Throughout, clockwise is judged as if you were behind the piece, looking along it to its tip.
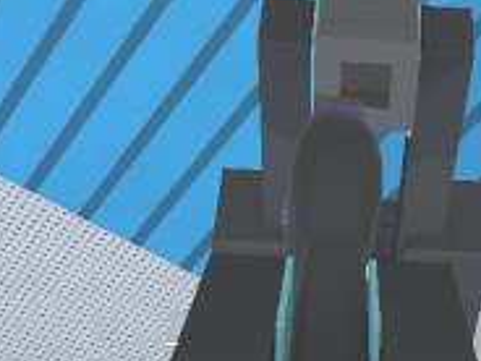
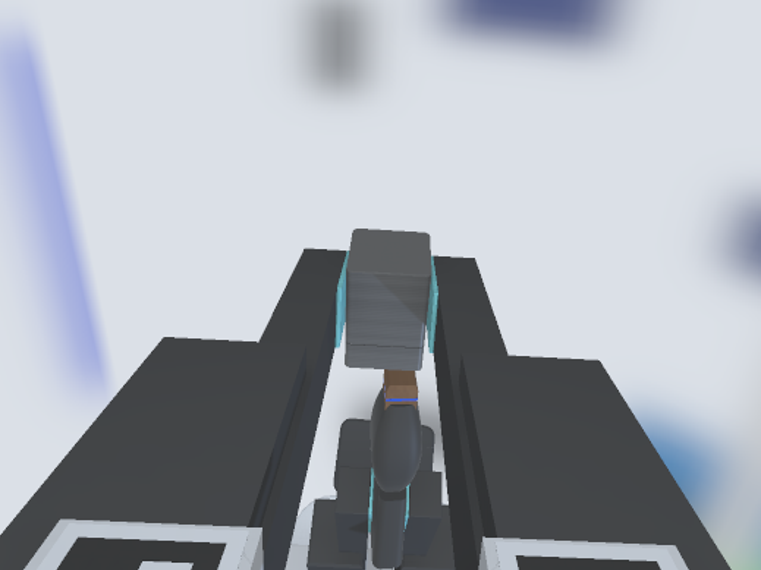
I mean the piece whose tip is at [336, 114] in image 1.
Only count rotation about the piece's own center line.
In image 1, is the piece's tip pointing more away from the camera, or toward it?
Away
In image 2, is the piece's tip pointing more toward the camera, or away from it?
Toward
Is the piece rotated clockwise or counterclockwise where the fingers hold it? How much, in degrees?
Clockwise, 6 degrees
